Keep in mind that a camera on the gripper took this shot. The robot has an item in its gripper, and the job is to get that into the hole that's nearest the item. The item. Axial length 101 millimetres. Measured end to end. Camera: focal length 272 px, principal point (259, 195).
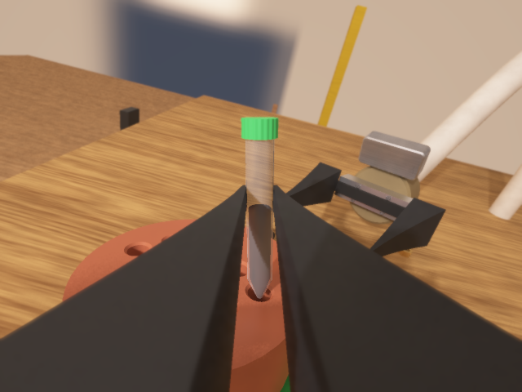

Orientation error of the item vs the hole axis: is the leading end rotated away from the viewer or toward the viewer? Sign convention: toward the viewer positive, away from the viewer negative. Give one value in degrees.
2

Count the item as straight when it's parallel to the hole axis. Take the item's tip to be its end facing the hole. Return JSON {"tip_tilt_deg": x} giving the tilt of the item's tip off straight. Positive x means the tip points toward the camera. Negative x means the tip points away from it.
{"tip_tilt_deg": 2}

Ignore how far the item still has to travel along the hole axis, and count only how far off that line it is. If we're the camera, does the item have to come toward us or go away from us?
away from us

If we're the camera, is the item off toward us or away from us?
toward us
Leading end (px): (259, 296)
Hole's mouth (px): (259, 291)
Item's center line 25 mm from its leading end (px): (259, 259)
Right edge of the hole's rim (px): (271, 293)
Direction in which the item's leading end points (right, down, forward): [0.00, 0.95, 0.33]
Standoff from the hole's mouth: 0 mm
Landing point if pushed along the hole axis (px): (259, 296)
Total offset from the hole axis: 5 mm
